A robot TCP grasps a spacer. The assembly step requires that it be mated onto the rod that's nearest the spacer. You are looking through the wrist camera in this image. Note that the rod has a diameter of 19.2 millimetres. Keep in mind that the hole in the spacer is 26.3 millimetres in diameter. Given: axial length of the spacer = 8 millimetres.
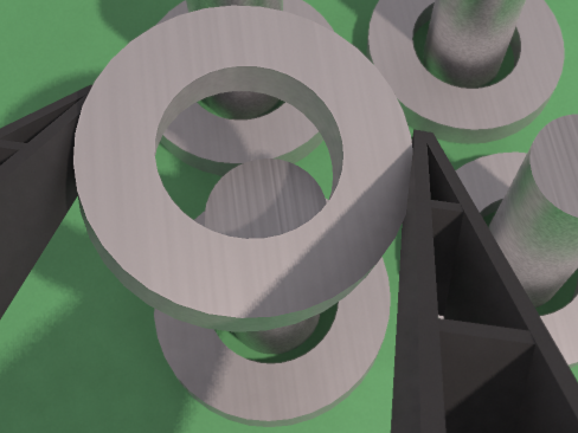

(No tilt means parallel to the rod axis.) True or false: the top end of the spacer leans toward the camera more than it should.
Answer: True
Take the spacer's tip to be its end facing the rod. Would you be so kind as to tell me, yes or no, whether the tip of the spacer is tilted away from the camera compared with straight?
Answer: Yes
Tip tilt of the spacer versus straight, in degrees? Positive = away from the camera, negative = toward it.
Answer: +2°
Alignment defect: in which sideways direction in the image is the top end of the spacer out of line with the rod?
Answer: Right
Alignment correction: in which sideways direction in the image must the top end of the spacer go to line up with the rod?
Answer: Left
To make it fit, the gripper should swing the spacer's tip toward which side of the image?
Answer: Right
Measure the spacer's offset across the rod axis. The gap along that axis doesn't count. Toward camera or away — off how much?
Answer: 3.0 mm away from the camera.
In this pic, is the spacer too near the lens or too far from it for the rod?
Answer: Too far
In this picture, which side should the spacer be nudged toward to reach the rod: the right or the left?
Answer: It should be nudged toward the right.
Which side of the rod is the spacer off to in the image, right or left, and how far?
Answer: Left, 2.5 mm
